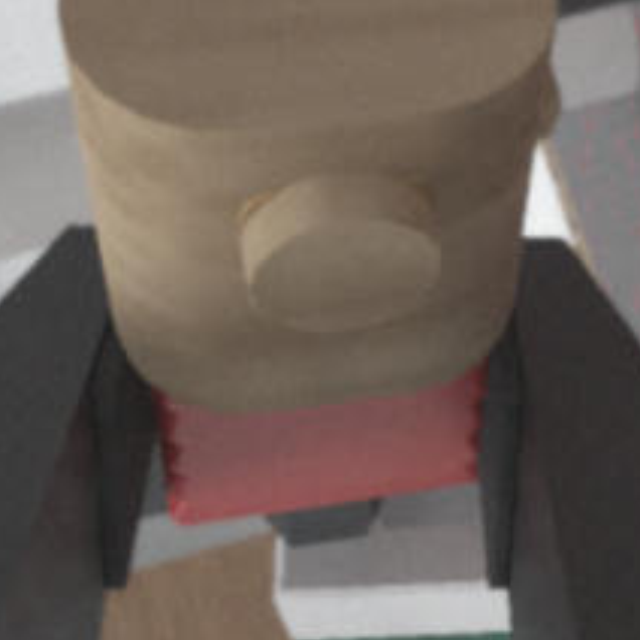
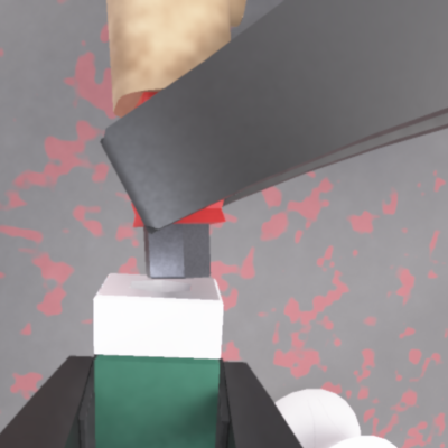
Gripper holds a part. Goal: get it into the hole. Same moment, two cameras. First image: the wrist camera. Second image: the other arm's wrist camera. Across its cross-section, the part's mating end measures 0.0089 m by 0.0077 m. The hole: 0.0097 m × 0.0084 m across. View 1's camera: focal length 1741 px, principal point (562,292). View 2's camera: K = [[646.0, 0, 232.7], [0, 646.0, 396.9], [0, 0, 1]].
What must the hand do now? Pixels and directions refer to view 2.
Tilt the part's back end 4° right and 7° closer to the camera, pivoting on its tip. Roll it 10° clockwise, as seen from its back end. Move the part 2.2 mm left and 6.0 mm farther from the camera. Then push it straight in.
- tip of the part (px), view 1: (319,486)
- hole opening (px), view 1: (425,461)
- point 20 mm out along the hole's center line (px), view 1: (393,296)
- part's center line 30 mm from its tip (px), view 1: (314,164)
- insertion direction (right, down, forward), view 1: [0.01, 0.50, 0.87]
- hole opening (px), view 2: (161,285)
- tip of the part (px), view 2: (178,277)
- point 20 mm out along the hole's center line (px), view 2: (164,131)
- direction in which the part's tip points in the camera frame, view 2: [0.02, 0.97, 0.23]
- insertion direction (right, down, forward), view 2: [-0.06, 0.94, 0.34]
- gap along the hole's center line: 2.3 mm
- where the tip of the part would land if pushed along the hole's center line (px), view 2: (177,295)
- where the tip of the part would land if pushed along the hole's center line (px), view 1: (324,502)
